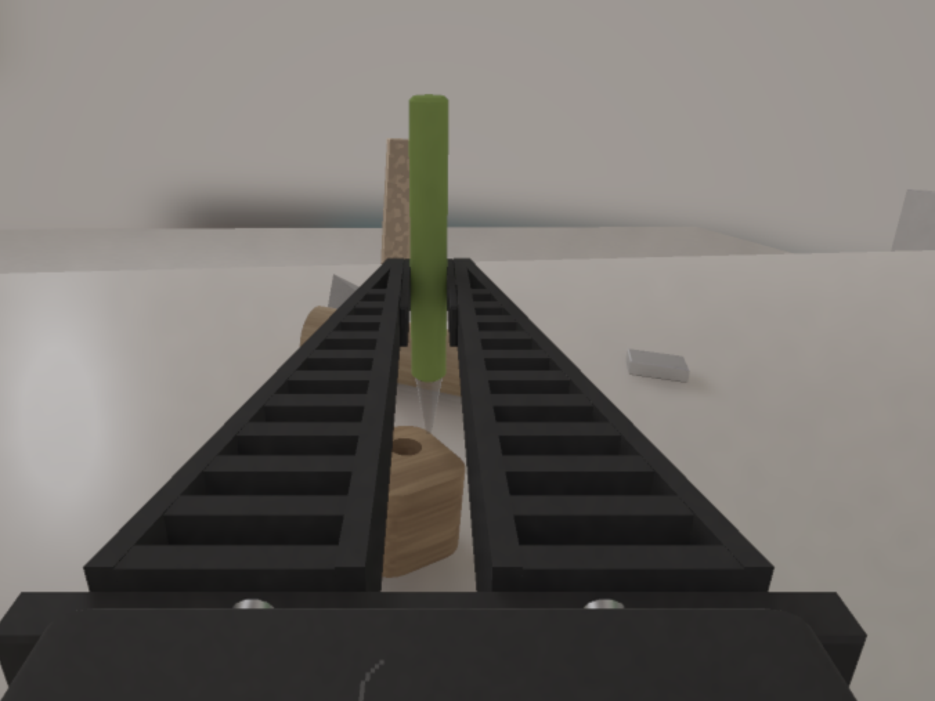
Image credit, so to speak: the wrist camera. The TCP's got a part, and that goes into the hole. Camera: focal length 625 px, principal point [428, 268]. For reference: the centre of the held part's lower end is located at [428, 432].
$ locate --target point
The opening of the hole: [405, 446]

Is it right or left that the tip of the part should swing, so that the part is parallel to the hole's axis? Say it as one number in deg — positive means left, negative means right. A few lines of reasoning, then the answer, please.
Tip at [428, 432]
50 mm back along its center line: [428, 273]
If it were straight, that would be at [441, 266]
The difference has a component of 12.3 px left
At about 3.75 px/mm, that's 12.3 / 3.75 = 3.3 mm
Its rear end leans asin(3.3 / 50) = 4° that way, so its tip points right
Final answer: 4
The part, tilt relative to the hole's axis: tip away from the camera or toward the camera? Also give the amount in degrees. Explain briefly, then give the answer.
If it were straight, the part would be seen about 61° from end-on
It's seen about 54° from end-on
Its rear end leans 61 - 54 = 7° toward the camera, so its tip points away from the camera
Final answer: away, 7 degrees
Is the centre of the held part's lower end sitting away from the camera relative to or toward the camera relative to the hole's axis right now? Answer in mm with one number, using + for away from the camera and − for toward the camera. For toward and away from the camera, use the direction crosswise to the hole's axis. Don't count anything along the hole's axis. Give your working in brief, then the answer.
Tip at [428, 432], hole at [405, 446]
Gap along the axis ≈ 1.3 mm
Pushed straight in, it lands at [428, 436]
Its miss has a component of 11.7 px away from the camera
Scale that way ≈ 1.82 px/mm
Offset = 11.7 / 1.82 = 6.4 mm
Final answer: 6.4
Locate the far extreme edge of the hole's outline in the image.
[406, 438]
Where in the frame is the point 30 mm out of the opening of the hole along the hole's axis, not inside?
[412, 347]
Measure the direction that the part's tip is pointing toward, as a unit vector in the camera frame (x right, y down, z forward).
[0.00, 0.93, 0.36]
